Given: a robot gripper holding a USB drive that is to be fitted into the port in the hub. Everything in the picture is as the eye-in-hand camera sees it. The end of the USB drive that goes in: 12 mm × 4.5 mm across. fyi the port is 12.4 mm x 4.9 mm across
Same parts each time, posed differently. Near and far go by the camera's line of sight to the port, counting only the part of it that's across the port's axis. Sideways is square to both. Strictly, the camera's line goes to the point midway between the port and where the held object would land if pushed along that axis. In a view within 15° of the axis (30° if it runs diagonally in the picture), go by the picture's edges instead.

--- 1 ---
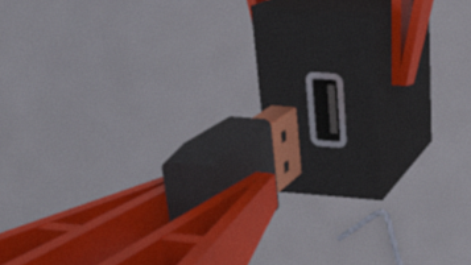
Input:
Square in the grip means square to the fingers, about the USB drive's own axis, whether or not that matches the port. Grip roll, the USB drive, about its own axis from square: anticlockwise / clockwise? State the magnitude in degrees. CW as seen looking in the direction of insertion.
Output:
0 deg
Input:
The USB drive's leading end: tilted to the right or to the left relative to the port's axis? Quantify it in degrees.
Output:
0 deg
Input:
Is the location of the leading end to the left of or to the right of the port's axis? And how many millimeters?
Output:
0.0 mm
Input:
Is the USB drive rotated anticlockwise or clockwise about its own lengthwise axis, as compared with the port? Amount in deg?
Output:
0 deg
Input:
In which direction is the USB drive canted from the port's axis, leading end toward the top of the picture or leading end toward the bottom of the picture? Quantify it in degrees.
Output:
0 deg
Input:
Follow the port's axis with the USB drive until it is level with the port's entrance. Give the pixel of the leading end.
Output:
(326, 110)
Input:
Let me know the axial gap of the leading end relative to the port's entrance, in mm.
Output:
18.1

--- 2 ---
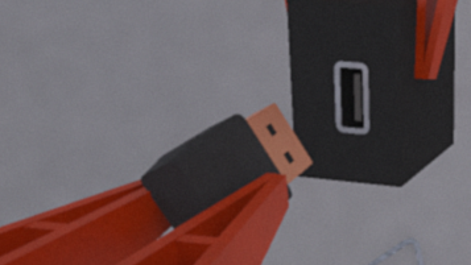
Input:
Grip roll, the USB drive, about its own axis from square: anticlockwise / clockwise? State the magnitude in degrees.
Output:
29 deg anticlockwise
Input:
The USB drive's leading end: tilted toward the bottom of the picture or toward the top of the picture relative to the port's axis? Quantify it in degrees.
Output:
6 deg up
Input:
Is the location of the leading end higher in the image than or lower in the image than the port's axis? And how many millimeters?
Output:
1.3 mm lower
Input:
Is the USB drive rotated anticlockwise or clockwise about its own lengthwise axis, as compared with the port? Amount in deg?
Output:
29 deg anticlockwise
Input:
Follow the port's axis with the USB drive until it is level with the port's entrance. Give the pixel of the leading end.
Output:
(351, 105)
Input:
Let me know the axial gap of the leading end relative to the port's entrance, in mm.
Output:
28.3

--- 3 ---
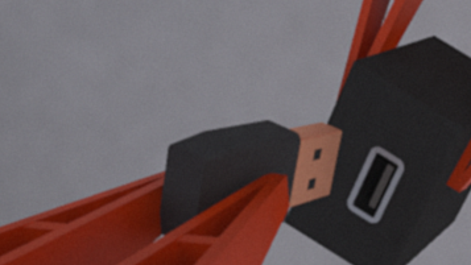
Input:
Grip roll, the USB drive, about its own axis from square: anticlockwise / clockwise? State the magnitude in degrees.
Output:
14 deg clockwise
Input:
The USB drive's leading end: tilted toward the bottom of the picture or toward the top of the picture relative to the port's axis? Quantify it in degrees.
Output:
8 deg down
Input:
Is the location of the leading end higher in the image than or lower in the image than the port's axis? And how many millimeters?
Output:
8.5 mm higher
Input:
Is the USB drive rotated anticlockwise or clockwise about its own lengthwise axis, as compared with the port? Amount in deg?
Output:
13 deg anticlockwise
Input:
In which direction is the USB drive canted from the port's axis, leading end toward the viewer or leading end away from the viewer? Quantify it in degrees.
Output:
5 deg toward
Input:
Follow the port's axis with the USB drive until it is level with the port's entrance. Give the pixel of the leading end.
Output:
(360, 141)
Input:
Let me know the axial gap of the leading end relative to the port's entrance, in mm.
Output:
12.5

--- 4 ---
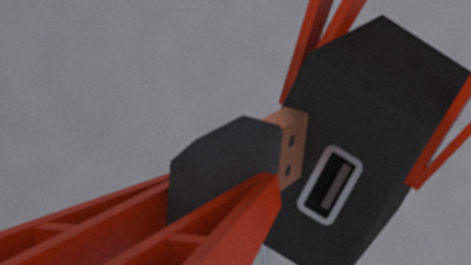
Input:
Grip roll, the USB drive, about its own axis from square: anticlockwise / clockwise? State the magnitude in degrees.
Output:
11 deg clockwise
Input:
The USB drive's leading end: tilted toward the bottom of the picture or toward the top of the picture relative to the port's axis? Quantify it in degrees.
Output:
2 deg down
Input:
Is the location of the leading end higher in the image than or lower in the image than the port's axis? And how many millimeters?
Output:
9.7 mm higher
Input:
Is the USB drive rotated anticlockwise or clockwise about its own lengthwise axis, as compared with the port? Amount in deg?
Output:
19 deg anticlockwise
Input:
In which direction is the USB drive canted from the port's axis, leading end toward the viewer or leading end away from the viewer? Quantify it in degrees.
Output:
1 deg toward
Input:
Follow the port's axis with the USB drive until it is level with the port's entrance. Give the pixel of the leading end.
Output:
(293, 141)
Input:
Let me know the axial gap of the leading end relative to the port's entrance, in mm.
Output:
0.3

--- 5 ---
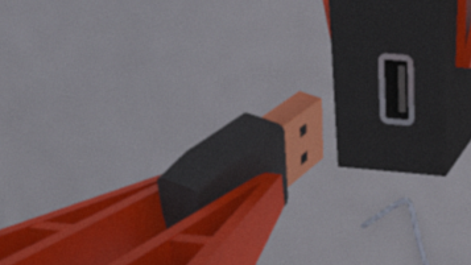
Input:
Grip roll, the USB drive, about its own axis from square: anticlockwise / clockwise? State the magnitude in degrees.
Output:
8 deg clockwise
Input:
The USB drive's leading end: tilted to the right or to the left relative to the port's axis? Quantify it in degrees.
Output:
13 deg right
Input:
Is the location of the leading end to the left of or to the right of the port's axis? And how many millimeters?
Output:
5.0 mm left
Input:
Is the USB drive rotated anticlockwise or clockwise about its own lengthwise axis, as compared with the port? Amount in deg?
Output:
8 deg clockwise
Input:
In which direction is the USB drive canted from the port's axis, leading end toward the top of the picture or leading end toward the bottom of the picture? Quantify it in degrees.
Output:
10 deg up
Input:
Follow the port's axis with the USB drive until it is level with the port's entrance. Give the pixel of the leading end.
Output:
(371, 80)
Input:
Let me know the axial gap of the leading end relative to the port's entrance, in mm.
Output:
30.7

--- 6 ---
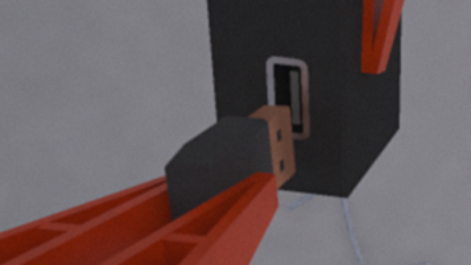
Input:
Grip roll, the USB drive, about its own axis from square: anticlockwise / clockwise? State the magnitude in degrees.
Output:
0 deg
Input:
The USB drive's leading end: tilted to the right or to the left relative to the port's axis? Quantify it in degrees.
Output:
1 deg left
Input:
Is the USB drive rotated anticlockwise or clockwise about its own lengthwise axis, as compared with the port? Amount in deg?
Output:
4 deg anticlockwise
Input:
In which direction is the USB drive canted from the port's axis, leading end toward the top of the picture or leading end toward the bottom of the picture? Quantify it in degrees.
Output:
2 deg down
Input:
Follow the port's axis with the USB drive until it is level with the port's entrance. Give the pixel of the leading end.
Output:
(290, 129)
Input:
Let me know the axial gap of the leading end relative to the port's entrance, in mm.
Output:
4.6

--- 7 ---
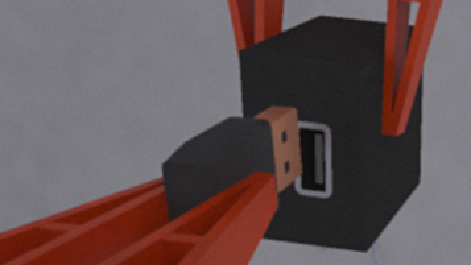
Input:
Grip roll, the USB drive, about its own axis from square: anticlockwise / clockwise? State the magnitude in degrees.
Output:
0 deg
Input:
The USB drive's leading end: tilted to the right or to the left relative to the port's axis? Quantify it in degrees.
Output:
0 deg
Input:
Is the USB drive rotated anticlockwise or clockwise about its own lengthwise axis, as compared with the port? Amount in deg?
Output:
3 deg anticlockwise
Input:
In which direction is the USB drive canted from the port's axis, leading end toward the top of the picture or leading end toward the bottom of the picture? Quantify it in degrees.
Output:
0 deg
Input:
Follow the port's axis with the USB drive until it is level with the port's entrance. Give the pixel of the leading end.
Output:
(310, 123)
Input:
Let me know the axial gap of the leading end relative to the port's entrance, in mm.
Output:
10.0

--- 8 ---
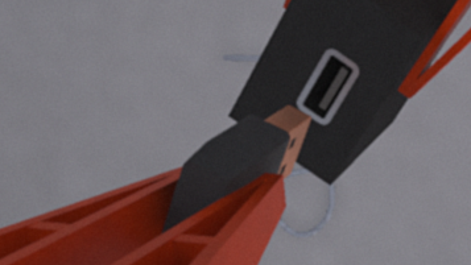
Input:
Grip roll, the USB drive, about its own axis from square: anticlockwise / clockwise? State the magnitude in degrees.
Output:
23 deg clockwise
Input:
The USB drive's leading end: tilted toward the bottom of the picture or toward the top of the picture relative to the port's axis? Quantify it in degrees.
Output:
1 deg down
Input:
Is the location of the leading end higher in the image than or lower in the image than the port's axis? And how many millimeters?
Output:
3.2 mm lower
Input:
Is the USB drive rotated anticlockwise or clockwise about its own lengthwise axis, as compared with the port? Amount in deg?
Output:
10 deg anticlockwise
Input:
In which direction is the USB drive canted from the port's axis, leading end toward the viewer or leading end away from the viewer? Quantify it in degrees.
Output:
3 deg away
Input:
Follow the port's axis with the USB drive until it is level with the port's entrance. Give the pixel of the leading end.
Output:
(327, 109)
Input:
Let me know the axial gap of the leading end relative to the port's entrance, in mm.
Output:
16.1
